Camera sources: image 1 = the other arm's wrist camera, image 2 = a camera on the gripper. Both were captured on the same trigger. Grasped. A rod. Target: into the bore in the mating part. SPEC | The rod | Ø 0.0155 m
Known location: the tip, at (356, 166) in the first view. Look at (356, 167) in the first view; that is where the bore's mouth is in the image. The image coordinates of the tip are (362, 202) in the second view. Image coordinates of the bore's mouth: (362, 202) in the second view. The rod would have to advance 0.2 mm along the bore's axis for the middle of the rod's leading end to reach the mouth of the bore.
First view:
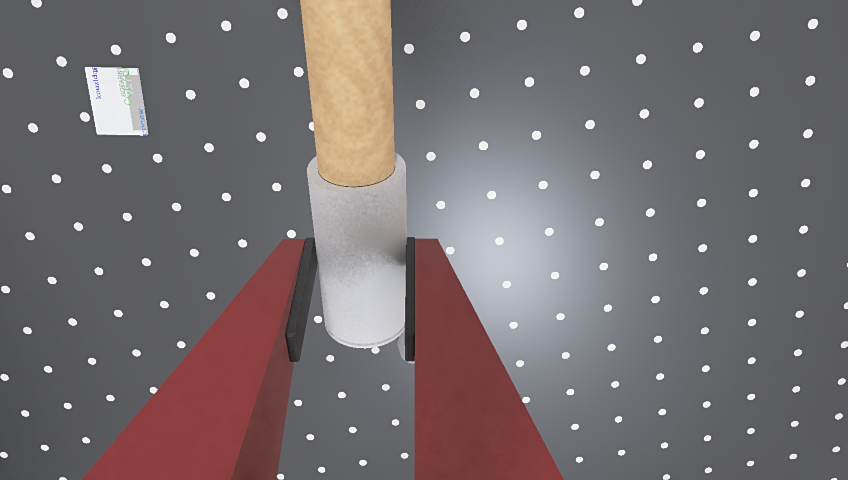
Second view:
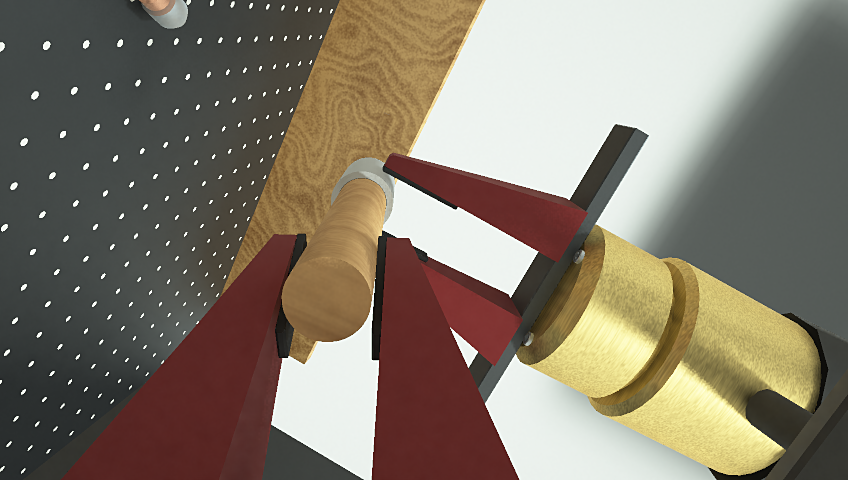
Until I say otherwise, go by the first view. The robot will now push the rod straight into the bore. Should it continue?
Yes. It's lined up and straight, so slide it straight in.
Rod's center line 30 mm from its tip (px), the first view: (346, 16)
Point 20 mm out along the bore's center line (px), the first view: (350, 72)
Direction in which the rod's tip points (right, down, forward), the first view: [0.00, 0.81, 0.59]
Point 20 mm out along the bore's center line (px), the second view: (357, 214)
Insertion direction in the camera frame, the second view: [-0.03, -0.23, 0.97]
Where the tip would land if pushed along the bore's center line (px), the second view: (362, 202)
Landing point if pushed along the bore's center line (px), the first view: (356, 167)
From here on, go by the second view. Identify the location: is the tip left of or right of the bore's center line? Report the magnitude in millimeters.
0.0 mm
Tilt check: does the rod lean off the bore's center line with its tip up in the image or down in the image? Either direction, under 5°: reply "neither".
neither
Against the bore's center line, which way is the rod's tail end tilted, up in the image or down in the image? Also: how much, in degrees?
0°
